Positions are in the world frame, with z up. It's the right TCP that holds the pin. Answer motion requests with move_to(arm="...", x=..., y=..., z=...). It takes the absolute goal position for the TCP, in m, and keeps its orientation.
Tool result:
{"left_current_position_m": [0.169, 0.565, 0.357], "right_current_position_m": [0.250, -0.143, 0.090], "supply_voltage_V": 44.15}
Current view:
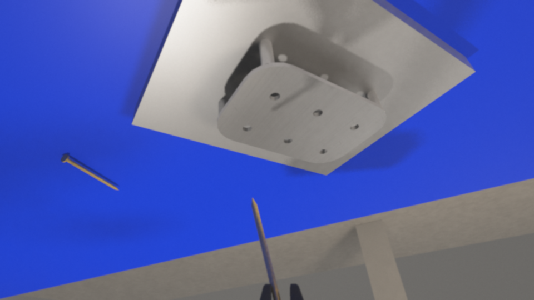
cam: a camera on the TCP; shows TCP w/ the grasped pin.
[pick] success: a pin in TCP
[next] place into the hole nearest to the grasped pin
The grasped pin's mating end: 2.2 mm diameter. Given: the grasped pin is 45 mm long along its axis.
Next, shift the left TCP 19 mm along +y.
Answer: move_to(arm="left", x=0.169, y=0.584, z=0.357)
